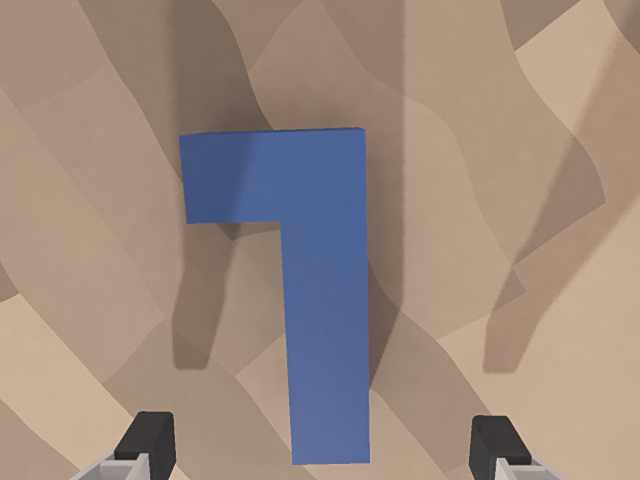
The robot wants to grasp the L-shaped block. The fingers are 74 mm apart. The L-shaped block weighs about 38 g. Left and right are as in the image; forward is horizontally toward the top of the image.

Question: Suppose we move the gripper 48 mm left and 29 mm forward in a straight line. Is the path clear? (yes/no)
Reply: no
